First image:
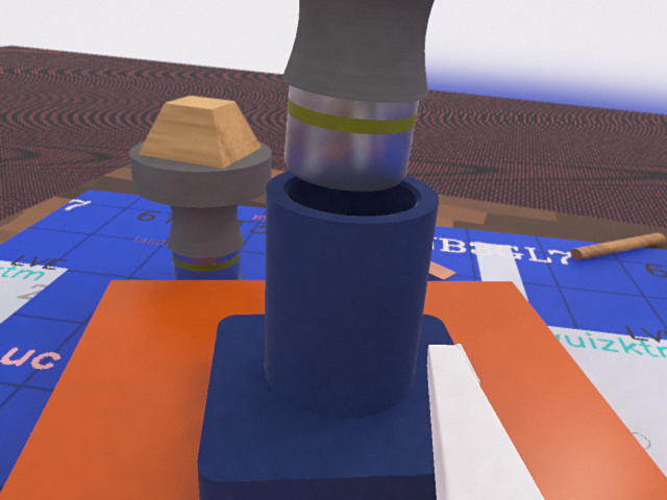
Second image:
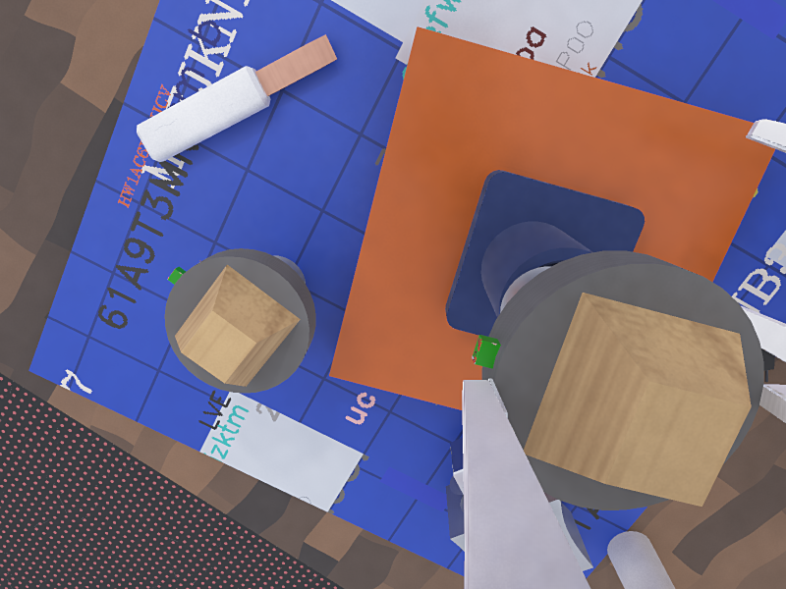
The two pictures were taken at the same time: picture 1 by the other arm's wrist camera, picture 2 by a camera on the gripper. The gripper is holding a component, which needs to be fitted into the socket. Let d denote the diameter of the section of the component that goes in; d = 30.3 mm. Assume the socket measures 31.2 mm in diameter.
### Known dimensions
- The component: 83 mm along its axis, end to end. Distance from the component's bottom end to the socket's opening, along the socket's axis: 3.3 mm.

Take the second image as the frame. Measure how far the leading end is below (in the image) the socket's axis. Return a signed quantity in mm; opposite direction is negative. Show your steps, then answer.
Leading end at (545, 310), socket at (561, 308)
Gap along the axis ≈ 3.3 mm
Pushed straight in, it lands at (542, 306)
Its miss has a component of 0.9 px toward the top of the picture
Scale that way ≈ 2.83 px/mm
Offset = 0.9 / 2.83 = 0.3 mm
Answer: -0.3
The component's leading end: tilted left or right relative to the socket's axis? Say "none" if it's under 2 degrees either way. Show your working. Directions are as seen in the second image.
Leading end at (545, 310)
50 mm back along its center line: (604, 371)
If it were straight, that would be at (593, 378)
The difference has a component of 9.8 px right
At about 4.25 px/mm, that's 9.8 / 4.25 = 2.3 mm
Its back end leans asin(2.3 / 50) = 3° that way, so its leading end points left
Answer: left
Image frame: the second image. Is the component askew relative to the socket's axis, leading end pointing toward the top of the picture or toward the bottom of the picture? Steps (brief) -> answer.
Leading end at (545, 310)
50 mm back along its center line: (604, 371)
If it were straight, that would be at (593, 378)
The difference has a component of 6.7 px toward the top of the picture
At about 3.83 px/mm, that's 6.7 / 3.83 = 1.7 mm
Its back end leans asin(1.7 / 50) = 2° that way, so its leading end points toward the bottom of the picture
Answer: down
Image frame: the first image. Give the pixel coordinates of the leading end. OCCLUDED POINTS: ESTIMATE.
(345, 169)
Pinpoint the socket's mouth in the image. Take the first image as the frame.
(352, 190)
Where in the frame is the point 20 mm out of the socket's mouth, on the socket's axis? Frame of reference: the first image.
(358, 106)
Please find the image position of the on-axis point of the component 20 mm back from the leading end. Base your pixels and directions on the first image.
(354, 87)
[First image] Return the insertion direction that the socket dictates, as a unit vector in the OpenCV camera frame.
[-0.06, 0.90, 0.42]
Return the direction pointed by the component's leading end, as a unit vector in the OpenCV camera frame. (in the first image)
[-0.10, 0.89, 0.45]
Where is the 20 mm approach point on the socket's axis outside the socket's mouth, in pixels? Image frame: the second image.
(578, 329)
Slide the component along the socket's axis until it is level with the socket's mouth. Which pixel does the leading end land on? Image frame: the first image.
(344, 182)
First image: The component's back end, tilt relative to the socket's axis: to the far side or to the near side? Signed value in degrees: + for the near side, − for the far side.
+2
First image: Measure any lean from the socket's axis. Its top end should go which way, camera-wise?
Away from the camera.
